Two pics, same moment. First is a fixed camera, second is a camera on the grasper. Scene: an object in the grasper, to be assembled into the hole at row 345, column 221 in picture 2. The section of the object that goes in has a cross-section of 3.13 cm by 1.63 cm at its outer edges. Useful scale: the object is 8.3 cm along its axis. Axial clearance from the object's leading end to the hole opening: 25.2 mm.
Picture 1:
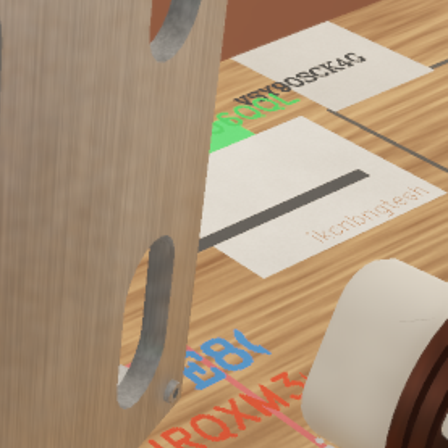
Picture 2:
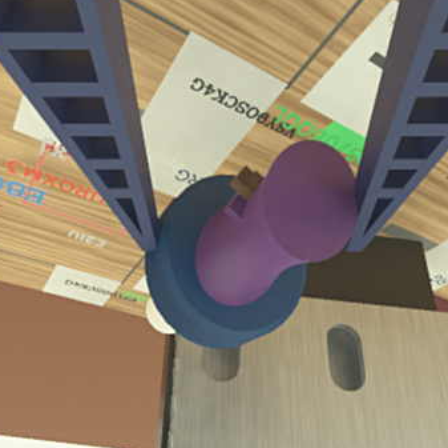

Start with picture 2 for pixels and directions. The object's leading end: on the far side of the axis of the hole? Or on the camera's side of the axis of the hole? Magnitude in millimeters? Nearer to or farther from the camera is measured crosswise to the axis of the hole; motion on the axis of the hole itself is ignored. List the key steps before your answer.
Picture 2: tip at [175, 298], hole at [221, 345]
Picture 1: tip at [351, 343], hole at [145, 323]
Let g be the gap along the axis, d the offset away from picture 2's camera, and s the offset to the right in picture 2
s ≈ -23.4 mm
In picture 2 it looks 8.5 mm out along the axis: 0.41 g + 0.9 d + 0.12 s = 8.5
In picture 1 it looks 30.8 mm out along the axis: 0.95 g + 0.14 d - 0.29 s = 30.8
Solving: g = 25.1 mm, d = 1.1 mm
Answer: 1.1 mm to the far side
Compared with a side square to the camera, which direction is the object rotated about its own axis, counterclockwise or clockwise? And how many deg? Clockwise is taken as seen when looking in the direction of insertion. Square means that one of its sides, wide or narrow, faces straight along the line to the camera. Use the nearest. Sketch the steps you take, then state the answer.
Across its tip, its midline runs from [160, 285] to [190, 311]
Square to the camera, that would run from [163, 282] to [187, 315]
So it's rolled about 16° counterclockwise
Answer: 16° counterclockwise
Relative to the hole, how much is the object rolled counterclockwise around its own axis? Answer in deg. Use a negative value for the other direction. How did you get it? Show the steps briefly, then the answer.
Across its tip, its midline runs from [160, 285] to [190, 311]
Matched to the hole, that would run from [156, 294] to [193, 303]
So it's rolled about 28° clockwise
Answer: -28
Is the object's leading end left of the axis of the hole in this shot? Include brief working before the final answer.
Tip at [175, 298], hole at [221, 345]
Gap along the axis ≈ 25.2 mm
Pushed straight in, it lands at [169, 326]
Its miss has a component of 55.2 px left
Scale that way ≈ 2.36 px/mm
Offset = 55.2 / 2.36 = 23.4 mm
Answer: yes
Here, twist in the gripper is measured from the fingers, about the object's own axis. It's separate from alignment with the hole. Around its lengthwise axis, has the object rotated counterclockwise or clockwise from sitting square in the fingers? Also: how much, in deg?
31° clockwise
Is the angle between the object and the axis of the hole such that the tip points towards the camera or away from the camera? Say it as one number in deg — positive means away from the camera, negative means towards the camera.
1
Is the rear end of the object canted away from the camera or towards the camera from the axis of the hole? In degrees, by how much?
1° towards
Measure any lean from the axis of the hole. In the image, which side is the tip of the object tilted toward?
Left
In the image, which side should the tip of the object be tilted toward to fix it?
Right
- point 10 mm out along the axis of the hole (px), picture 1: [205, 346]
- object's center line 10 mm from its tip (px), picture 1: [403, 371]
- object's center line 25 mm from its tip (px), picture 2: [206, 276]
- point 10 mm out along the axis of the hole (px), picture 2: [225, 336]
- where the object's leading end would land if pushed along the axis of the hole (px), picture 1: [204, 289]
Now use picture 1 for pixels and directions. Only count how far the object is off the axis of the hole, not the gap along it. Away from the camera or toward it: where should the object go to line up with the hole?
Toward it
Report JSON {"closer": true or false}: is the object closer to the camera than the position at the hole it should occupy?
{"closer": false}
